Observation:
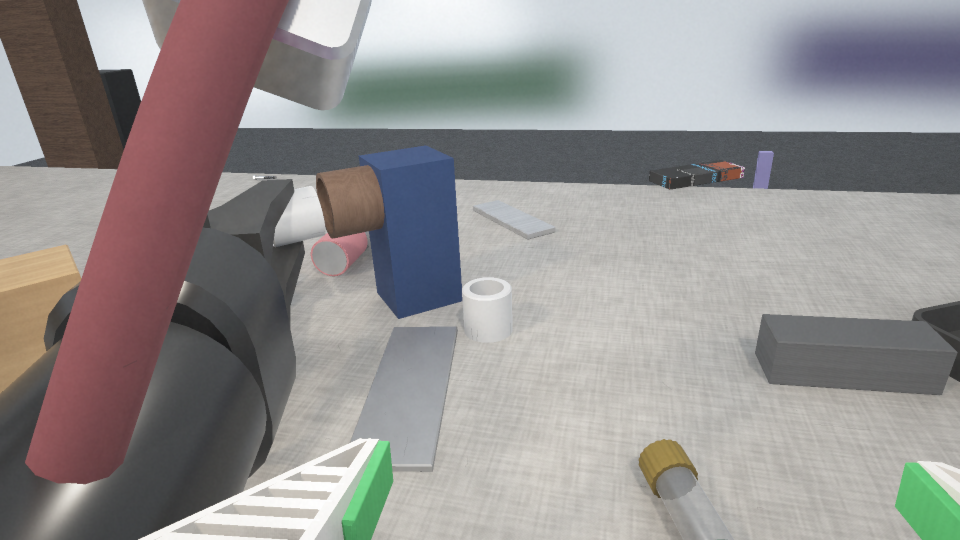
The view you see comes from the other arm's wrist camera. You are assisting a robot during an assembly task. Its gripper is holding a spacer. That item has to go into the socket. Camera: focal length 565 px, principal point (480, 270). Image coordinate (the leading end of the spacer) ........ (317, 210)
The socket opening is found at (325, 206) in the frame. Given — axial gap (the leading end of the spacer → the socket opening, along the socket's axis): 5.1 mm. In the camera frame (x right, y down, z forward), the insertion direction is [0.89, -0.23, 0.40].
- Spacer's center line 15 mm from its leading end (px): (287, 217)
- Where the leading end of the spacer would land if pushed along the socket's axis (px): (327, 208)
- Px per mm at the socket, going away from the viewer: 0.4
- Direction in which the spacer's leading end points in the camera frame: [0.88, -0.26, 0.39]

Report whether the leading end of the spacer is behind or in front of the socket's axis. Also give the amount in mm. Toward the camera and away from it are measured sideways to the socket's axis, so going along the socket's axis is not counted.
Can't tell exactly from this view: probably between 8.0 mm in front and 4.0 mm behind. I'd look again from closer, or from another side.
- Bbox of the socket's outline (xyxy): [317, 178, 333, 233]

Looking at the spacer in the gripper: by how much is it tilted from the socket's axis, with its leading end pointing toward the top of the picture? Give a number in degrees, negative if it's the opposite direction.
2.0

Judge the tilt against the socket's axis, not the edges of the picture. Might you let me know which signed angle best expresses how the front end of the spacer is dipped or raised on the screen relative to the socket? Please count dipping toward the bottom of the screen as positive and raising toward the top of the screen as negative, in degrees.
-2.0°
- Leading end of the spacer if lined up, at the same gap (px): (315, 208)
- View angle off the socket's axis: 79.8°
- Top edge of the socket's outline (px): (318, 178)

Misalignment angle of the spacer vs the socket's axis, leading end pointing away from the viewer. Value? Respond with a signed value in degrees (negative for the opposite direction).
-0.5
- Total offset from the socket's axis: 6.2 mm
